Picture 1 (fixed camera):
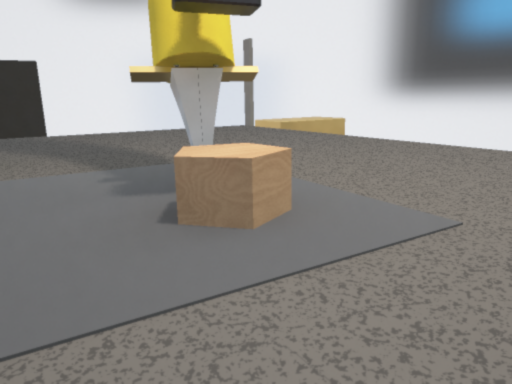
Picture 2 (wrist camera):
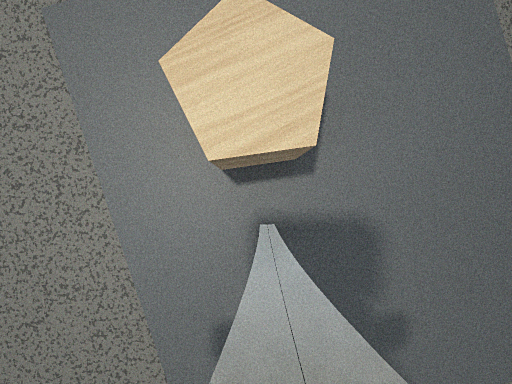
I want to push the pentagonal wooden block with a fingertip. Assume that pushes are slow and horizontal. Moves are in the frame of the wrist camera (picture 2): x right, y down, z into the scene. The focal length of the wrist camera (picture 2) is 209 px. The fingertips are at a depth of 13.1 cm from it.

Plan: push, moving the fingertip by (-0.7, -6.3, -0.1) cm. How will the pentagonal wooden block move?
It slides along with almost no turn.
